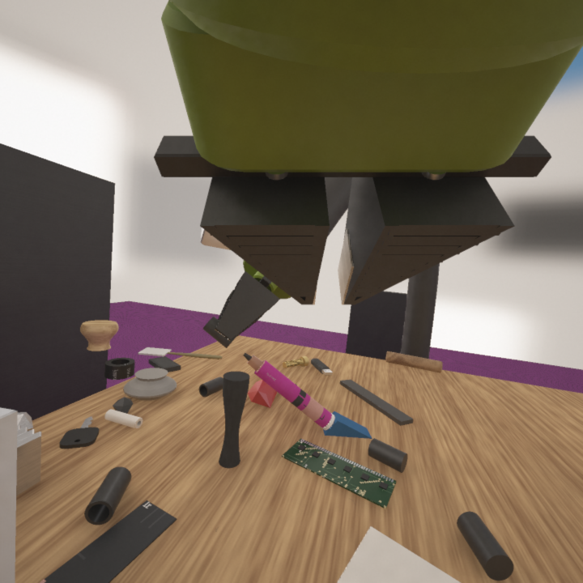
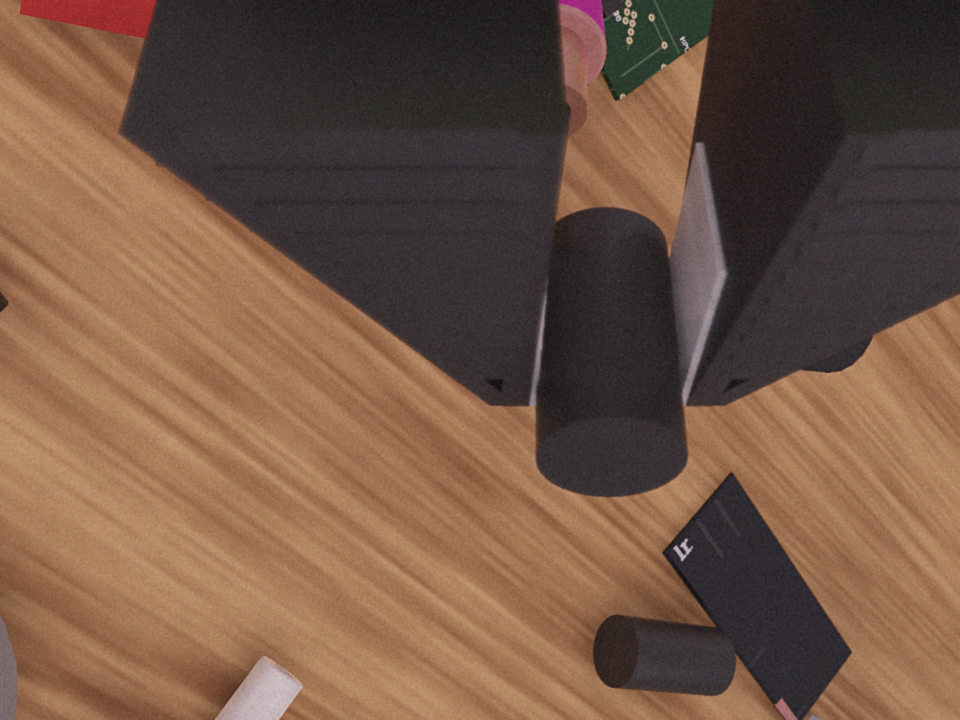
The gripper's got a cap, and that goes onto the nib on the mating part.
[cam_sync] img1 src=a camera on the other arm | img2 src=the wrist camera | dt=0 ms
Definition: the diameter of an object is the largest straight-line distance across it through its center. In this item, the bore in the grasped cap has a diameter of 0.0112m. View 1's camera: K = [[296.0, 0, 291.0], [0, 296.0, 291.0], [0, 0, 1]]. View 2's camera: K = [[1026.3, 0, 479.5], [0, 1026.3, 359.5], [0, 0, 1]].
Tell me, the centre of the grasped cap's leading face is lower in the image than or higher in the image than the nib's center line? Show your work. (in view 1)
Leading end at [231, 342], nib at [244, 354]
Gap along the axis ≈ 16.4 mm
Pushed straight on, it lands at [245, 353]
Its miss has a component of 1.6 px up in the image
Scale that way ≈ 1.09 px/mm
Offset = 1.6 / 1.09 = 1.5 mm
=> Higher
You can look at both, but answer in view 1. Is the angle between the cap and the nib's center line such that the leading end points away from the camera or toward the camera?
Toward
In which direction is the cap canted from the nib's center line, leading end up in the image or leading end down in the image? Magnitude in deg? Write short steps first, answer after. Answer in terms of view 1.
Leading end at [231, 342]
20 mm back along its center line: [215, 328]
If it were straight, that would be at [215, 328]
The difference has a component of 0.3 px up in the image
At about 1.11 px/mm, that's 0.3 / 1.11 = 0.3 mm
Its rear end leans asin(0.3 / 20) = 1° that way, so its leading end points down in the image
=> Down, 1 deg
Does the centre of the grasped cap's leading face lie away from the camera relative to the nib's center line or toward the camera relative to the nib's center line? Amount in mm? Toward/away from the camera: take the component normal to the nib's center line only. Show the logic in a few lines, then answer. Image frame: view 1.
View 1: leading end at [231, 342], nib at [244, 354]
View 2: leading end at [601, 252], nib at [552, 153]
Let g be the gap along the axis, d the offset away from view 1's camera, and s the offset downward in view 1
s ≈ -1.5 mm
In view 1 it looks 15.9 mm out along the axis: 1.0 g + 0.1 d = 15.9
In view 2 it looks 5.0 mm across the axis (right is positive): -0.91 d - 0.41 s = 5.0
Solving: g = 16.4 mm, d = -4.8 mm
=> Toward, 4.8 mm
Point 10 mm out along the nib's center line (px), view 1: [236, 347]
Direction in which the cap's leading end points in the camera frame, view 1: [0.76, 0.64, 0.04]
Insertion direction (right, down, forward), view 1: [0.76, 0.64, 0.08]
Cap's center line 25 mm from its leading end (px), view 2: [610, 431]
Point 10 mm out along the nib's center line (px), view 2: [556, 211]
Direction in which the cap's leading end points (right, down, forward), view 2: [0.04, -0.80, 0.60]
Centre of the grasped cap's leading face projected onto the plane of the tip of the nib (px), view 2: [592, 154]
